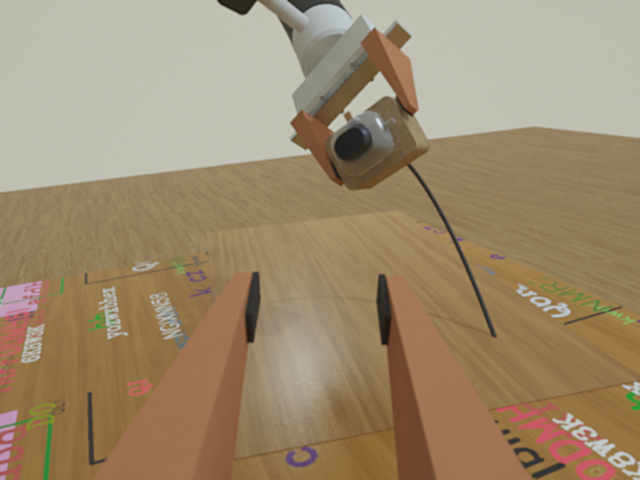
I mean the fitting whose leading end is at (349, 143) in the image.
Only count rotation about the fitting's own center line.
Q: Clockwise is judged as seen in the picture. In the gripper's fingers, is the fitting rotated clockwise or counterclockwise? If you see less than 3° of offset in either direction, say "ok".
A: clockwise
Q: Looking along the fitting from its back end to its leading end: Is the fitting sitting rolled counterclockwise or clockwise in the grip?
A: counterclockwise
